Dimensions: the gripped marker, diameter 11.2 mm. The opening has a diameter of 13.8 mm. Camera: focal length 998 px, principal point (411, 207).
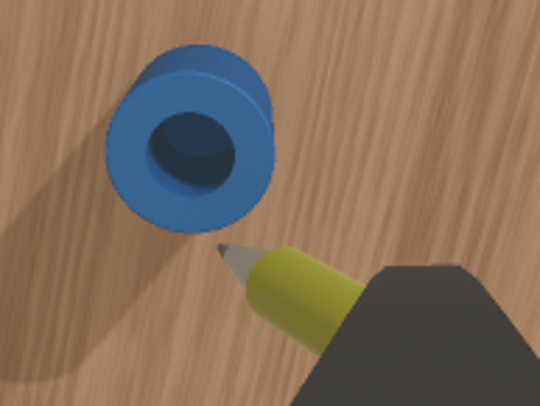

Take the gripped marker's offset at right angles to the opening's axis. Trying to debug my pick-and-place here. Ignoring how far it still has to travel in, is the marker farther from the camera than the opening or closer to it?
Farther
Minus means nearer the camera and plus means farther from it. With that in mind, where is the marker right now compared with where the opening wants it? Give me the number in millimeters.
+14 mm
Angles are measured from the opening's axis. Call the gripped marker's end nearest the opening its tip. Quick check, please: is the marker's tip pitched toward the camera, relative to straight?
No
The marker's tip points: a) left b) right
a
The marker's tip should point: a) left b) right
b
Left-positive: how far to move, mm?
7 mm
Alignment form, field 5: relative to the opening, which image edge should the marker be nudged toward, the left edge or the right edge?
Left edge
